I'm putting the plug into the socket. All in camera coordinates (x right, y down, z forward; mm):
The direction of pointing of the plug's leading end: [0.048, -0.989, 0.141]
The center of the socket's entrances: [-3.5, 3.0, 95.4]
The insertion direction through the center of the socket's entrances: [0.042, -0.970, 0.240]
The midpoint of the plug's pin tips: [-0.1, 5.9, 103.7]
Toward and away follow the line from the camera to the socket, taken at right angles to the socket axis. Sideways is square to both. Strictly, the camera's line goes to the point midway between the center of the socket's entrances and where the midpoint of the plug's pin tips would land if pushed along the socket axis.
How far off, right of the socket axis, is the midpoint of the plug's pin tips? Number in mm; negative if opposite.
3.6
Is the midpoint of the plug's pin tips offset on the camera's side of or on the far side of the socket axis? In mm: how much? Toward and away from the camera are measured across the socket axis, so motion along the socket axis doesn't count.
Far side, 8.7 mm
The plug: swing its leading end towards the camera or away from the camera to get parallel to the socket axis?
Away
